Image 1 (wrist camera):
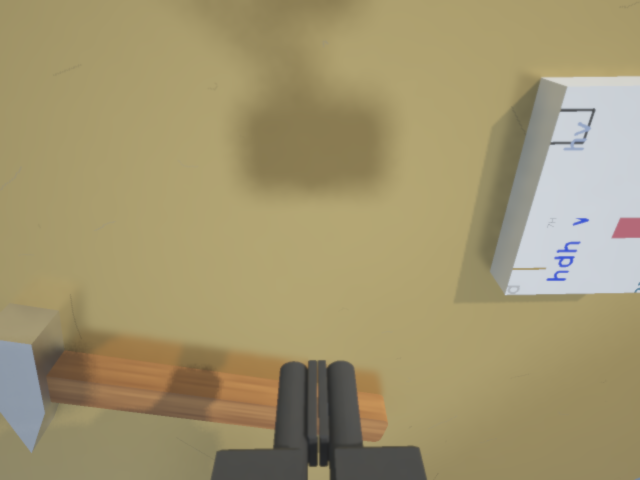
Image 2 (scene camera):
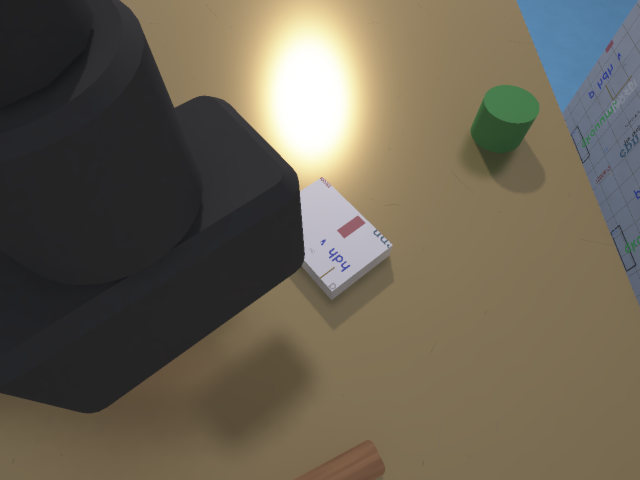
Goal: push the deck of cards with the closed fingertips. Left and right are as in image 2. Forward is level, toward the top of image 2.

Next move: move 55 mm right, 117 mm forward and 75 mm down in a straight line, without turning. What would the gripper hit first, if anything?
The deck of cards
